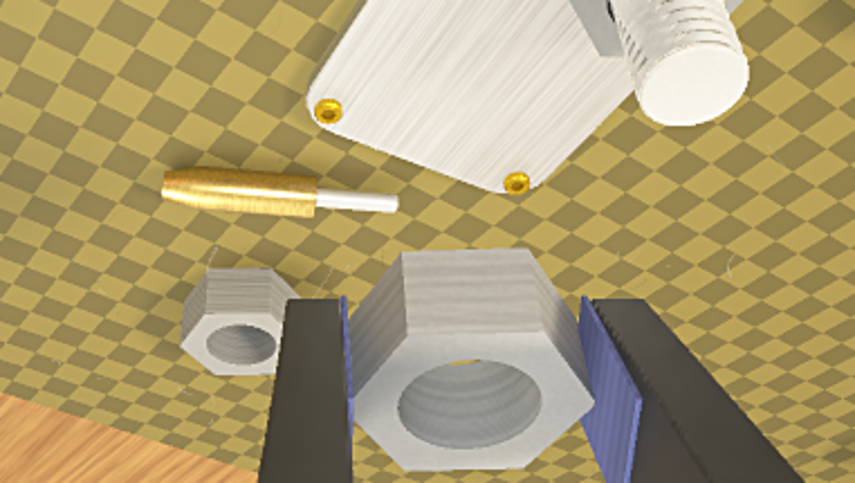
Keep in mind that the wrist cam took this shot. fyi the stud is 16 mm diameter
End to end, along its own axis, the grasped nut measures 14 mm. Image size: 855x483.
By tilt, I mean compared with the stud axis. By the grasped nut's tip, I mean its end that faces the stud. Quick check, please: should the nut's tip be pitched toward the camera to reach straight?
Yes
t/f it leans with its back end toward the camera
true
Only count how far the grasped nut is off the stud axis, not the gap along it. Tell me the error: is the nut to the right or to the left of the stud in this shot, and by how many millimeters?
To the left, 36.4 millimeters
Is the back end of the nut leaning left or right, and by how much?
Right, 2°
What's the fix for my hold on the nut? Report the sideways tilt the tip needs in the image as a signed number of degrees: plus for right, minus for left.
2°
